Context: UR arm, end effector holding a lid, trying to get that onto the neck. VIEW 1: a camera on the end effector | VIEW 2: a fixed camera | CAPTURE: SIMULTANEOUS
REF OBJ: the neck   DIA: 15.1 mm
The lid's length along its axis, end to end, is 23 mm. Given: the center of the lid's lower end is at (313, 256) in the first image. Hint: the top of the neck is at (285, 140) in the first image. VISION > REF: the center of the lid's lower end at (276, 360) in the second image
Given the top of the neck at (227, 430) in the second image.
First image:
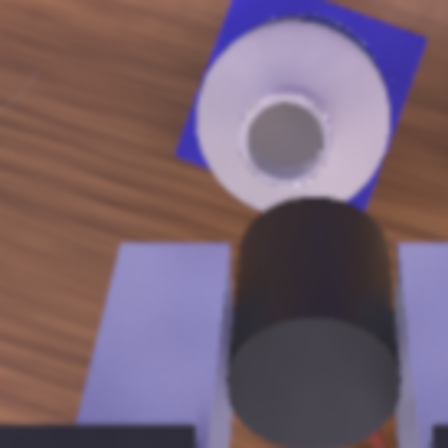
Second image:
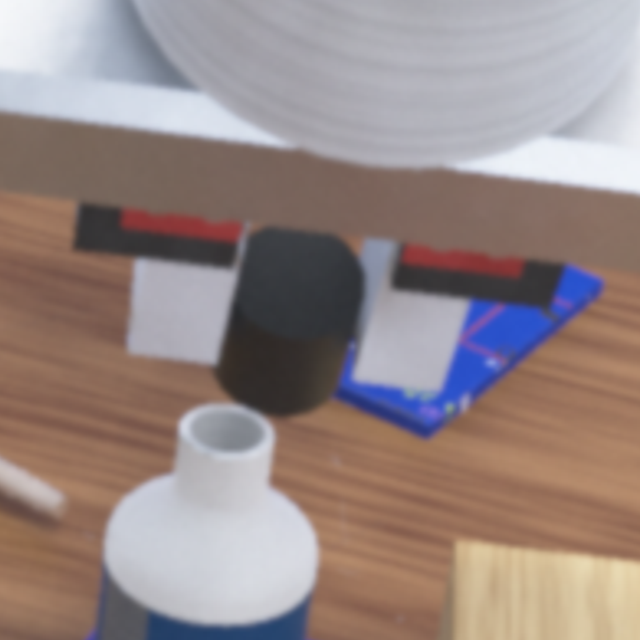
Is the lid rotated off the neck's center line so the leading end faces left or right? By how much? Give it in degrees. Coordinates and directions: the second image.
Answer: Left, 4°
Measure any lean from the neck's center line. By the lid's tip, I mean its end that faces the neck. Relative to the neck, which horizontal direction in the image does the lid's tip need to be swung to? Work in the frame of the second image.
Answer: Right
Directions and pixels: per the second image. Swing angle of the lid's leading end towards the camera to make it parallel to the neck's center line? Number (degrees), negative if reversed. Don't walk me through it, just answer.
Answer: 24
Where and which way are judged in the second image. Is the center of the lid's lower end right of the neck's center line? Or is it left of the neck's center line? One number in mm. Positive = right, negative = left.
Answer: 6.2
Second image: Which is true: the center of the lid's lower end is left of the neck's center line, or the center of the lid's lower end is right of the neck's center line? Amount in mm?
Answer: Right, 6.2 mm
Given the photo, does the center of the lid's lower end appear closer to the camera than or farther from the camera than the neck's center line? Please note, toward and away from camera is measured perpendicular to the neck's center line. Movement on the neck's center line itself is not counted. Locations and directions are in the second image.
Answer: Closer
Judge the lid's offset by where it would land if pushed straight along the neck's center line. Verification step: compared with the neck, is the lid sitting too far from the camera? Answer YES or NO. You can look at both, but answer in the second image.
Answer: NO
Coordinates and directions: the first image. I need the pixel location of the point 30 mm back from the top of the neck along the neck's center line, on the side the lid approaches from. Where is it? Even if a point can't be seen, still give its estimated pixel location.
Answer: (271, 179)
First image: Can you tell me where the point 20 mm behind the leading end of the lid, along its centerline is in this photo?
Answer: (313, 366)
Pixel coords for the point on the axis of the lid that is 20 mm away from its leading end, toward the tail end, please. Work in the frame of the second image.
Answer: (294, 291)
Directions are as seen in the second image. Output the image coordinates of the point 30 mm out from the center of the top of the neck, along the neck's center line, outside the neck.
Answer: (248, 273)
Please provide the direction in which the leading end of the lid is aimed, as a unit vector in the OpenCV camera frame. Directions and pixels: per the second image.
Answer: [-0.12, 0.48, 0.87]
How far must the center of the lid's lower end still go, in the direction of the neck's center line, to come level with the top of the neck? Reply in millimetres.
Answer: 22.3 mm
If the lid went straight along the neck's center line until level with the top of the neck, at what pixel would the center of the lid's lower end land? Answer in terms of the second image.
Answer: (260, 477)
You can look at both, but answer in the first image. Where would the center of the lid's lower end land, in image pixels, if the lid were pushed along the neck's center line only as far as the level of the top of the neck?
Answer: (318, 217)
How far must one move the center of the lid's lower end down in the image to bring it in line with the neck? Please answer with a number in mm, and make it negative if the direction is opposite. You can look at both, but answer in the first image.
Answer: -12.1
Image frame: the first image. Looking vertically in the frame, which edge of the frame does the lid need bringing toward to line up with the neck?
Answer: The top edge
